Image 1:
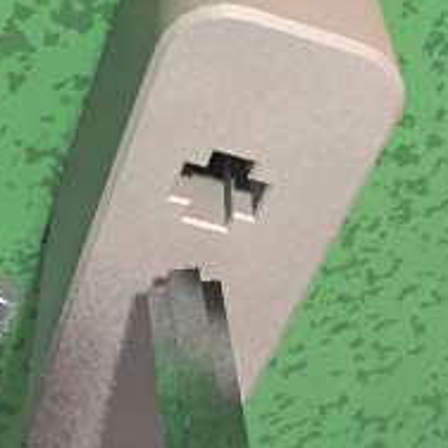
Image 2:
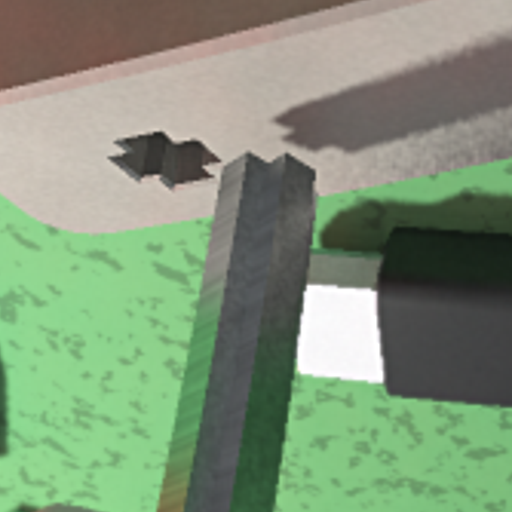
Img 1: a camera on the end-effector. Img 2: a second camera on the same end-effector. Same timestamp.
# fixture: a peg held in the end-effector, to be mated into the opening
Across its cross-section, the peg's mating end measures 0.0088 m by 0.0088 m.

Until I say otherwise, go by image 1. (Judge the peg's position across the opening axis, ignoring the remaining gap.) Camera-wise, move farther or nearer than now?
Nearer
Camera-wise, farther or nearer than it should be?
Farther
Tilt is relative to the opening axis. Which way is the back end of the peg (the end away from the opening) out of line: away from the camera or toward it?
Away from the camera
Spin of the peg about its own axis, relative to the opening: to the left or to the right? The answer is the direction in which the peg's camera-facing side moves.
Left
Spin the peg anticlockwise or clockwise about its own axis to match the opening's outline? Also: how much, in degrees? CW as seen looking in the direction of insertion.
20° clockwise
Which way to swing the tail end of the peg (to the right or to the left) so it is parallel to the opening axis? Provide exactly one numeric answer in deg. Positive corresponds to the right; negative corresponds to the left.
-6
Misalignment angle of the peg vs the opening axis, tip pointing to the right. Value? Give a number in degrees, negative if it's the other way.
-6
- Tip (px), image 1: (183, 292)
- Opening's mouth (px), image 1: (219, 192)
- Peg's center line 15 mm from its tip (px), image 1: (198, 392)
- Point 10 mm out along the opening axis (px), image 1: (221, 247)
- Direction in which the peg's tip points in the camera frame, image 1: [-0.13, -0.78, 0.61]
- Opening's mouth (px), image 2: (167, 162)
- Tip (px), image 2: (270, 179)
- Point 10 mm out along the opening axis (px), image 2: (151, 250)
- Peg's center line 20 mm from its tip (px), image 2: (242, 359)
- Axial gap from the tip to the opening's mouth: 4.2 mm
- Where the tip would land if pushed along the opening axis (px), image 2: (275, 141)
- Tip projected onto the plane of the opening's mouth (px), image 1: (183, 270)
